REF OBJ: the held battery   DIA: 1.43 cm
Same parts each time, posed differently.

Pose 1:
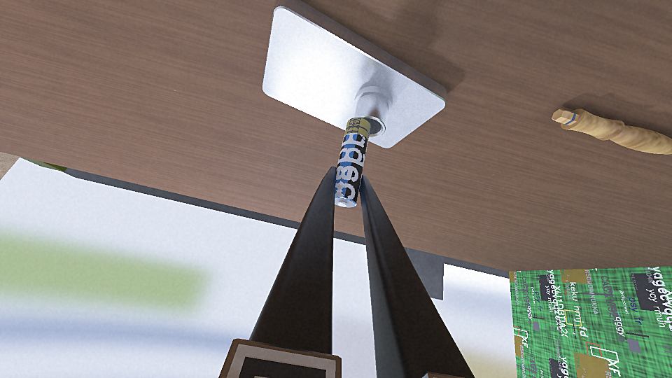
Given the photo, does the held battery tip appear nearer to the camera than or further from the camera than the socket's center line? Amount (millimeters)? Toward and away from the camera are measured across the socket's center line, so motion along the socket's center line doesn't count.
1.2 mm nearer
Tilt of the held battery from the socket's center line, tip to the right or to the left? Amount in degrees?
0°
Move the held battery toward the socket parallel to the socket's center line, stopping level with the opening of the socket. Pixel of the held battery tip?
(358, 125)
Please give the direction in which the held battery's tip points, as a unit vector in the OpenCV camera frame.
[0.20, -0.90, 0.38]
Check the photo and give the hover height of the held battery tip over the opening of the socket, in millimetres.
0.1

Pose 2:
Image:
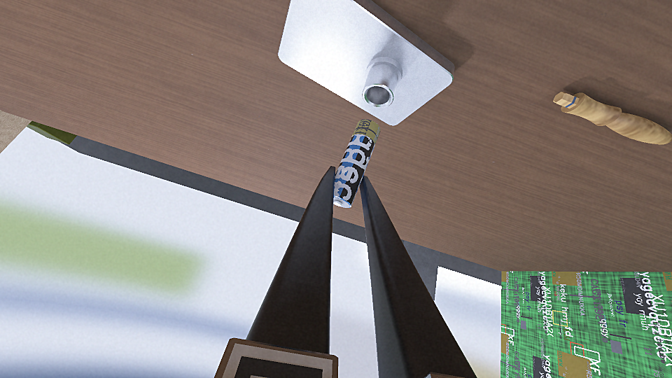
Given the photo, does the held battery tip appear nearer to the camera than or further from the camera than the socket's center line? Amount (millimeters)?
0.1 mm further
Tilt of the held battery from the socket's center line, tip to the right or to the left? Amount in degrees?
6° right
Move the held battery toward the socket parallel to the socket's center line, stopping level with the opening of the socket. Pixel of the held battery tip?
(377, 97)
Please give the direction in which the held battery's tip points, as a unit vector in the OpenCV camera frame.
[0.36, -0.87, 0.34]
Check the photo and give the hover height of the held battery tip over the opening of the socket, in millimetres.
23.7

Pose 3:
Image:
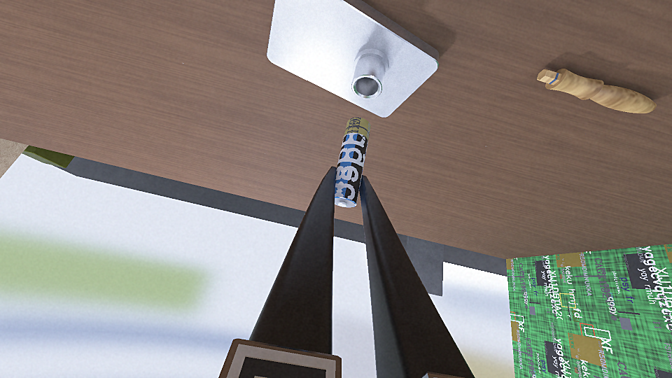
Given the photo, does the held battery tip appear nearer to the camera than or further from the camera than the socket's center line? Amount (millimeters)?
0.0 mm
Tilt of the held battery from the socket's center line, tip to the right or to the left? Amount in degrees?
0°
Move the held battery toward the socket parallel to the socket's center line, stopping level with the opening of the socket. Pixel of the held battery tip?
(366, 88)
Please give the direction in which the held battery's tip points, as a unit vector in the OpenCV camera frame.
[0.20, -0.91, 0.37]
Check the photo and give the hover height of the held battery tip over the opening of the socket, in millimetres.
29.7

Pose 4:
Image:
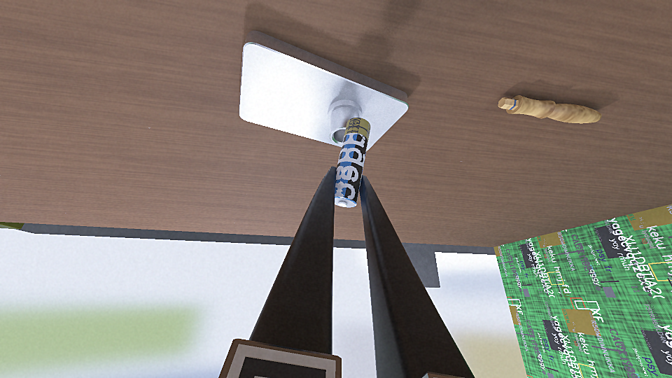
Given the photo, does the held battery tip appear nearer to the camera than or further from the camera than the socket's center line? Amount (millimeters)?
14.3 mm nearer
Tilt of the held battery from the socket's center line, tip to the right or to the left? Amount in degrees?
11° right
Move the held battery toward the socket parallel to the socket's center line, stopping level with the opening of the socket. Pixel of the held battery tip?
(358, 122)
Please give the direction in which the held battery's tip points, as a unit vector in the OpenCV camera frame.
[0.20, -0.90, 0.38]
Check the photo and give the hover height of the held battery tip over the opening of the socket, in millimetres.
2.1

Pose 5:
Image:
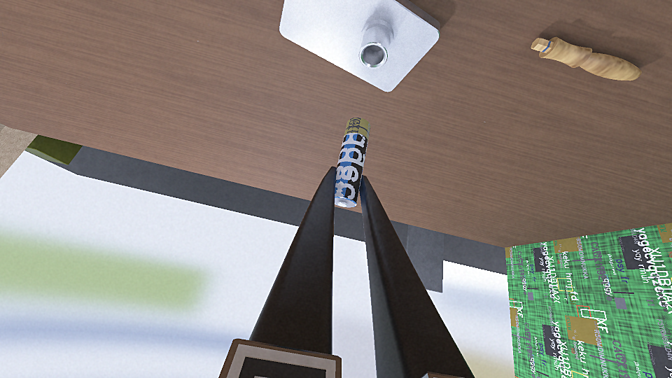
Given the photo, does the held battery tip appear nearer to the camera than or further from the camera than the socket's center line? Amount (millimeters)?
0.0 mm
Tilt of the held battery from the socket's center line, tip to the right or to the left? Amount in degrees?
0°
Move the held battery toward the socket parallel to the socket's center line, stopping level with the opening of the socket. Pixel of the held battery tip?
(373, 56)
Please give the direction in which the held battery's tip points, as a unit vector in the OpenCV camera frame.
[0.20, -0.90, 0.38]
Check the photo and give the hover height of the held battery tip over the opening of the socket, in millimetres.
59.7

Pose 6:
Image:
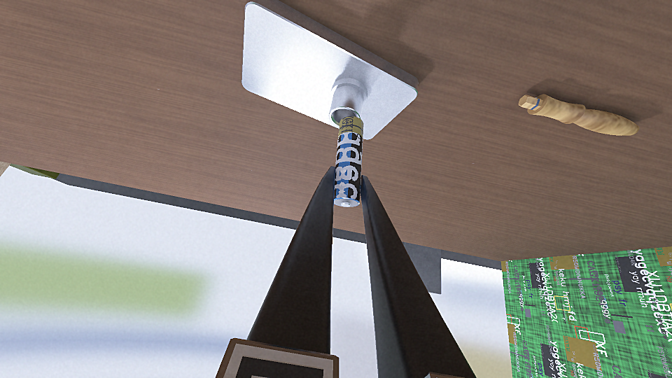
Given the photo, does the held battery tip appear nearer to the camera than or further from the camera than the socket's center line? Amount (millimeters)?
4.5 mm nearer
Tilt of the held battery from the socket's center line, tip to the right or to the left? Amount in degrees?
5° left
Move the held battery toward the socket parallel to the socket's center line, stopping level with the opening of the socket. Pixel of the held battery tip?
(353, 115)
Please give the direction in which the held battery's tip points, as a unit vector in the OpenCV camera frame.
[0.08, -0.92, 0.38]
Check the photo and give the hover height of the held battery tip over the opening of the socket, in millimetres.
6.4

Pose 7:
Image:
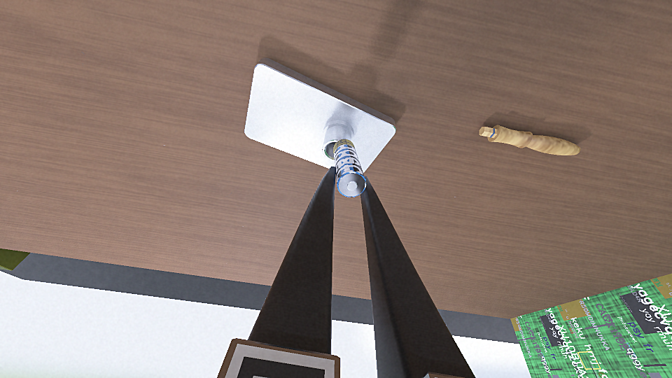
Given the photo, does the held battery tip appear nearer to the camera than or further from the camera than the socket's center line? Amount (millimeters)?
7.6 mm nearer
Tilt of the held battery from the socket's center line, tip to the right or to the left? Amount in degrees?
6° left
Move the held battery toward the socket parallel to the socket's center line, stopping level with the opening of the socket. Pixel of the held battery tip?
(344, 143)
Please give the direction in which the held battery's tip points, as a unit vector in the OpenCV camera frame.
[-0.06, -0.50, 0.87]
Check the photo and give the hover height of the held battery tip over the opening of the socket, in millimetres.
5.6

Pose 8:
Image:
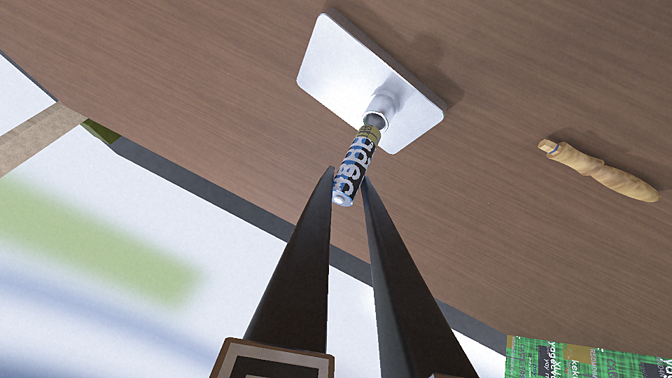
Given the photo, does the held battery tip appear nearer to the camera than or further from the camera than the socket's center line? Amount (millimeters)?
11.8 mm nearer
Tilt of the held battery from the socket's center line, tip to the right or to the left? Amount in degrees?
2° left
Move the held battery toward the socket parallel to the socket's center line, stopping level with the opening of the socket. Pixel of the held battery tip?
(381, 111)
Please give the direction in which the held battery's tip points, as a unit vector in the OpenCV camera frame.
[0.38, -0.78, 0.50]
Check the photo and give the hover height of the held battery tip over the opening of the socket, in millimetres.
21.8
